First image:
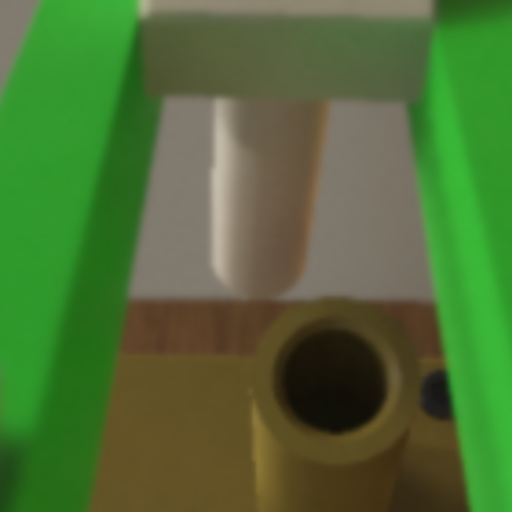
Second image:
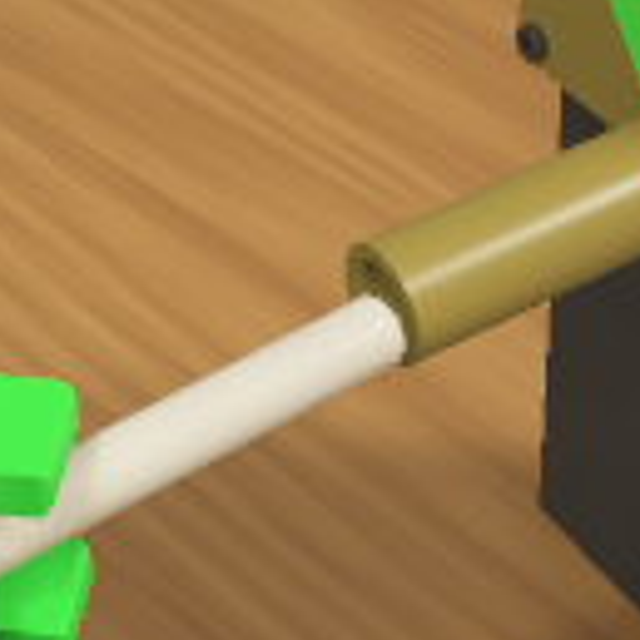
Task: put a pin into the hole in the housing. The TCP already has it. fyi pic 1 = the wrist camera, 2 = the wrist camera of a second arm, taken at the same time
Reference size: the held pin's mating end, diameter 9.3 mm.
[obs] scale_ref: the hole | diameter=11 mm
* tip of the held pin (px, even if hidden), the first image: (259, 259)
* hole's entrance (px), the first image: (336, 378)
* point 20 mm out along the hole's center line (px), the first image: (342, 328)
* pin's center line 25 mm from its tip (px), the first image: (267, 169)
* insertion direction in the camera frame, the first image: [0.00, 0.38, 0.93]
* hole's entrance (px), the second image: (381, 305)
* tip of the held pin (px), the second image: (387, 325)
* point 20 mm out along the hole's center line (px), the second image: (252, 364)
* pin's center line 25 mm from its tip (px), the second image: (220, 413)
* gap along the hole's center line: 6.4 mm
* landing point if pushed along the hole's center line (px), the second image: (429, 306)
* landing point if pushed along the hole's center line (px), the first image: (260, 277)

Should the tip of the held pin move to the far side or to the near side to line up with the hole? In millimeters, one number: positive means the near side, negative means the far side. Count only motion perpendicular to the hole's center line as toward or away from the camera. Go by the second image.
-13.0

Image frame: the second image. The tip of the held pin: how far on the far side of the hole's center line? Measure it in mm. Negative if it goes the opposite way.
-13.0

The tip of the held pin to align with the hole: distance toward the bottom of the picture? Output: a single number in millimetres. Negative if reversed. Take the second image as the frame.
-2.7

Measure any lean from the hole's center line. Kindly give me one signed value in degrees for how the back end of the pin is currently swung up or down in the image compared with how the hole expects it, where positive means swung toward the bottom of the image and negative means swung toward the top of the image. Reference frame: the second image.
+3°

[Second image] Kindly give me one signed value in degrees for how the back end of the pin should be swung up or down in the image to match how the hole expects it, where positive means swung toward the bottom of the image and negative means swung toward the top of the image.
-3°
